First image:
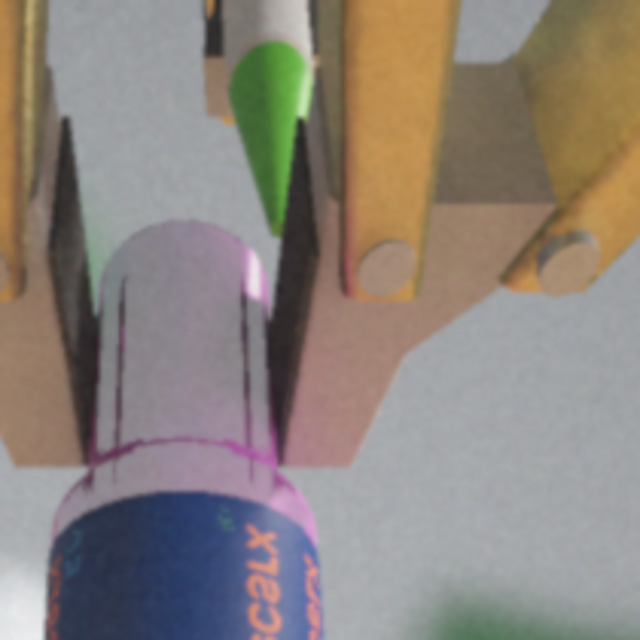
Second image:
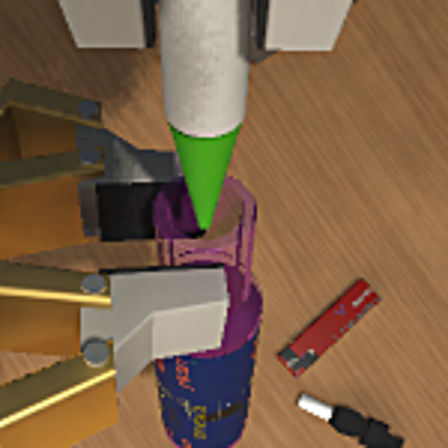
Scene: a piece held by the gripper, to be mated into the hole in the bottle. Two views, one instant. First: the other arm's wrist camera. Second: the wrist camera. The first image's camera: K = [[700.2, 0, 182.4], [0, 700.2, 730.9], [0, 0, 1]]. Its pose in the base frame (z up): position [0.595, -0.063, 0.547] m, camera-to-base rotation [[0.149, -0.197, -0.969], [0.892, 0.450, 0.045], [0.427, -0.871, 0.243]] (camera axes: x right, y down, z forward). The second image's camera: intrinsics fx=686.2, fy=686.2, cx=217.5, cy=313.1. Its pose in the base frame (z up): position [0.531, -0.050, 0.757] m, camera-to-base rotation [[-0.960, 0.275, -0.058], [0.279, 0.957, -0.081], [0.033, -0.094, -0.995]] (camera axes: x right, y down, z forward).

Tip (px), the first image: [278, 229]
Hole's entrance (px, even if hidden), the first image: [183, 302]
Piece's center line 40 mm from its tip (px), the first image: [265, 31]
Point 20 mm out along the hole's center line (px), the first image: [183, 190]
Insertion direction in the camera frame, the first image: [0.00, 0.95, -0.31]
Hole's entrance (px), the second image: [205, 208]
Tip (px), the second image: [204, 224]
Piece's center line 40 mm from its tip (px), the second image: [205, 37]
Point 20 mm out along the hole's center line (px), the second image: [205, 138]
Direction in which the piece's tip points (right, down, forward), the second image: [-0.02, 0.52, 0.86]
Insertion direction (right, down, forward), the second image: [-0.02, 0.51, 0.86]
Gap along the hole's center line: 10.8 mm
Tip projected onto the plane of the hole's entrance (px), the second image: [204, 257]
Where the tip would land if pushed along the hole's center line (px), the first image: [282, 292]
